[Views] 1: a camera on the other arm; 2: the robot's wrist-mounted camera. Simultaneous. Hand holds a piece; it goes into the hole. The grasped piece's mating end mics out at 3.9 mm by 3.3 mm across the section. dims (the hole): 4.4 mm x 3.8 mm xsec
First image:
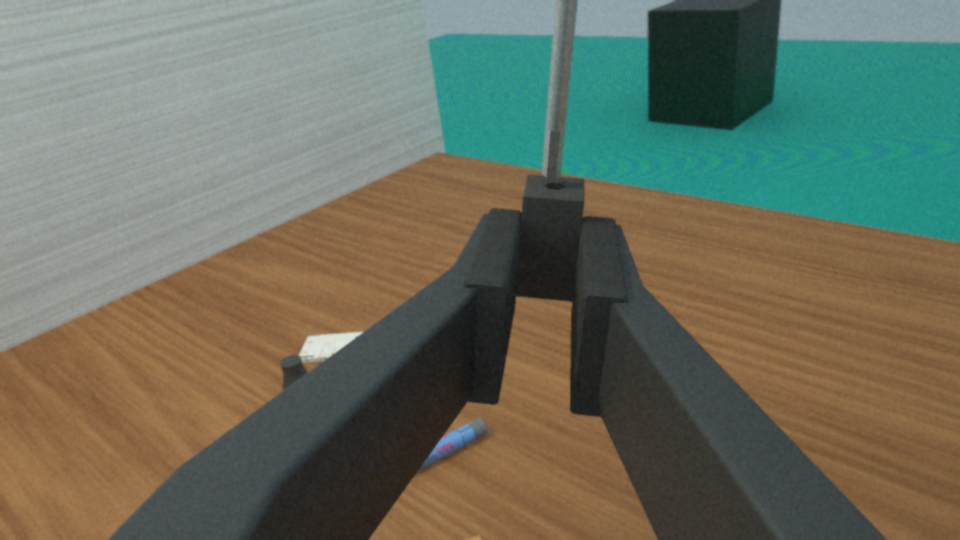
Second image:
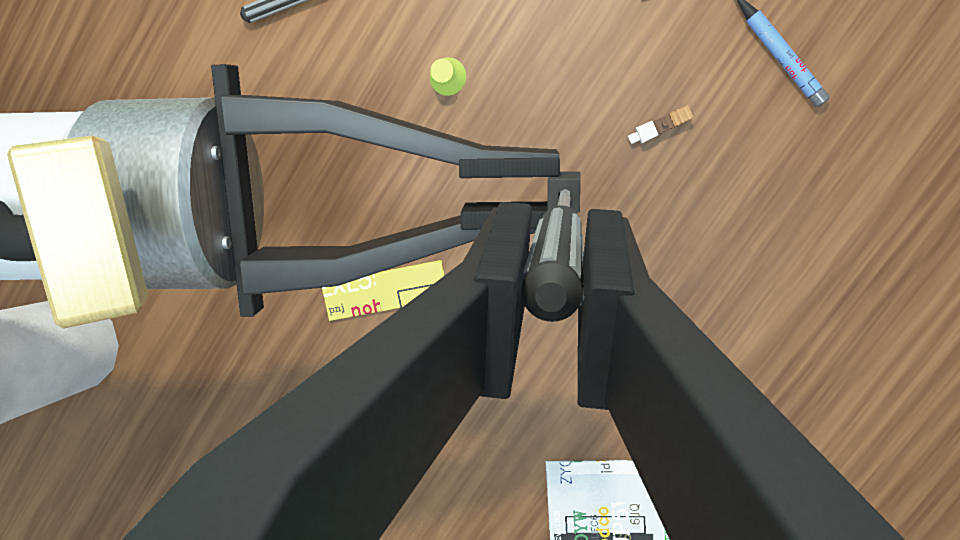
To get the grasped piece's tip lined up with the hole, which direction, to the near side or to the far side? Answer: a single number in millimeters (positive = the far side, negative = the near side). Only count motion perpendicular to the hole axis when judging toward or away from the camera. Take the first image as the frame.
-0.6
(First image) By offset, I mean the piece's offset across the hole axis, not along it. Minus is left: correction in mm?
0.9 mm
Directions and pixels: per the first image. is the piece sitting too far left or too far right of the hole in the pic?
too far left
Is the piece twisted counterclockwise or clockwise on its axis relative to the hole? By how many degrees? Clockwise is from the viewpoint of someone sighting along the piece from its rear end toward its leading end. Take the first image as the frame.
1 degree counterclockwise
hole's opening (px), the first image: (554, 186)
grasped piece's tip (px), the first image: (551, 175)
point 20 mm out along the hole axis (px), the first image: (564, 88)
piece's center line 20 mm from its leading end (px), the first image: (560, 77)
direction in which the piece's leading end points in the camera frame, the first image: [-0.03, 0.87, 0.49]
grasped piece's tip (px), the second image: (565, 194)
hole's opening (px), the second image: (563, 195)
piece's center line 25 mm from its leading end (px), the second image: (563, 205)
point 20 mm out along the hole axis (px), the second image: (562, 204)
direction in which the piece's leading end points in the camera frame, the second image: [0.14, -0.25, 0.96]
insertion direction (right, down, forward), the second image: [0.14, -0.25, 0.96]
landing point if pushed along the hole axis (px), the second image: (565, 193)
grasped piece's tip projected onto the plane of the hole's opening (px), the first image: (550, 184)
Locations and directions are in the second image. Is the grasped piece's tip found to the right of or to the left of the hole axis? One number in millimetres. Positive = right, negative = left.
0.6
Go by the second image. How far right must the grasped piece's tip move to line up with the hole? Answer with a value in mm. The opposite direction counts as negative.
-0.6
